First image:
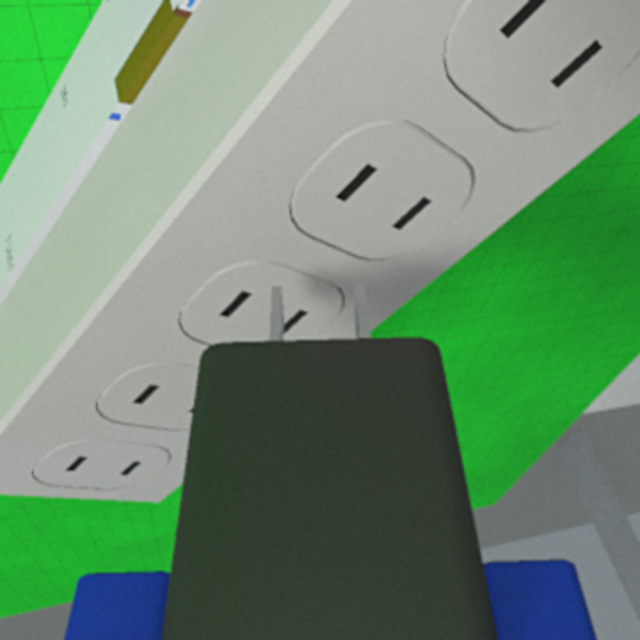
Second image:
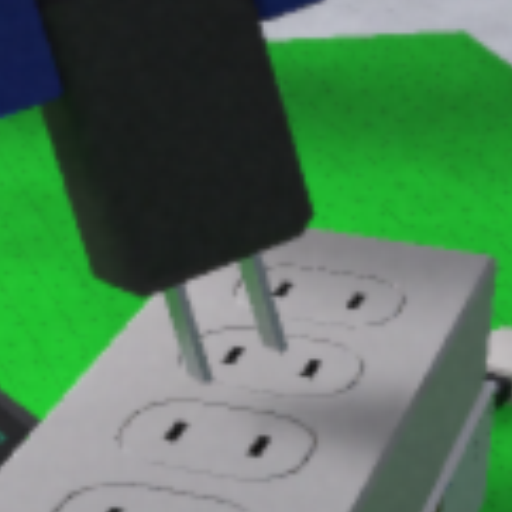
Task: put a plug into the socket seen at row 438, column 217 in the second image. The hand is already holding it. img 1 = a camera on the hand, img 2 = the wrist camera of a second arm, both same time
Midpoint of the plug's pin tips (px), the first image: (318, 299)
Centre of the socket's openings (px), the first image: (264, 313)
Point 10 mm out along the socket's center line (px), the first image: (278, 361)
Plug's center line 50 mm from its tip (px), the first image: (327, 597)
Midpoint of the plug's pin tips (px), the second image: (238, 364)
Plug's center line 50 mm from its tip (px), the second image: (143, 44)
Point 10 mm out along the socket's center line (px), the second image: (220, 376)
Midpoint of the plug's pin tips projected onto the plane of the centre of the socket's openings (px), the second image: (236, 403)
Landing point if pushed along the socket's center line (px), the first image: (308, 267)

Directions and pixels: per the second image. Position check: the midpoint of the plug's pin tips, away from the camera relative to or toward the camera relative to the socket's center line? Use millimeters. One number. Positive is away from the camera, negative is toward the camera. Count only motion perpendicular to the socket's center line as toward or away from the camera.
12.2

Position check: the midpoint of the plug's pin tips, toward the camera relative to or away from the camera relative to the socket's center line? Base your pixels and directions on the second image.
Away

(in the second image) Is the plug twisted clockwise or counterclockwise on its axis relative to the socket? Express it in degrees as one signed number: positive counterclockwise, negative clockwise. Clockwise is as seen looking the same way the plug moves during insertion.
42

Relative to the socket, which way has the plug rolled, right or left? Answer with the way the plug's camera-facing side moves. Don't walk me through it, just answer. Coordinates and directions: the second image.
Right

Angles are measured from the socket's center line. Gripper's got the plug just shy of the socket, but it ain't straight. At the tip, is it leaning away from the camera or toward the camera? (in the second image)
Toward

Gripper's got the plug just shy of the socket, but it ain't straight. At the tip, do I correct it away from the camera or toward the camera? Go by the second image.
Away

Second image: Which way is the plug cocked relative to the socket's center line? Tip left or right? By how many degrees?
Right, 19°

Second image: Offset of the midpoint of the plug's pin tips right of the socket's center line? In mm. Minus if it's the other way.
2.6

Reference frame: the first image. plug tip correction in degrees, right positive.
-12

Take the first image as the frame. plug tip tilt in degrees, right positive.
12
